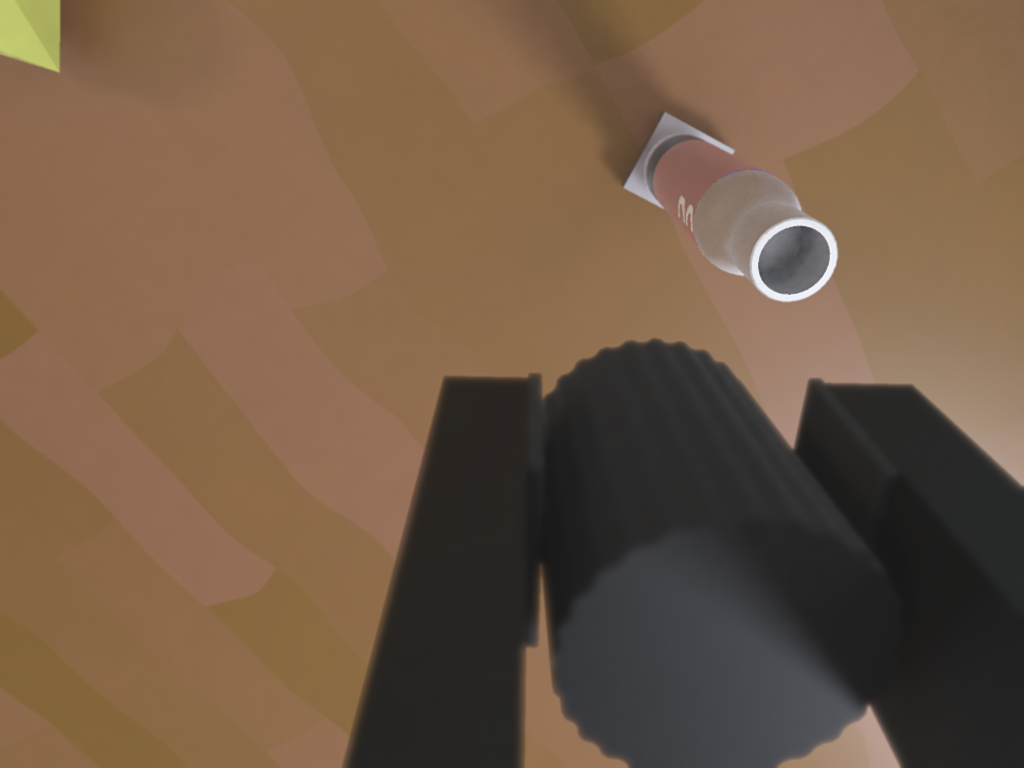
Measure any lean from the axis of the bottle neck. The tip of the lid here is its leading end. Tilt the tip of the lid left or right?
Right

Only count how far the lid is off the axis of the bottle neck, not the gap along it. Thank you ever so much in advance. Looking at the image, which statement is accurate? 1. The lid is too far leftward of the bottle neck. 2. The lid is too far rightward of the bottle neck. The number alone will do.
1

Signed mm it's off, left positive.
39.2 mm

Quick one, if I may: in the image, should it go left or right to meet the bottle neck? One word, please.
right
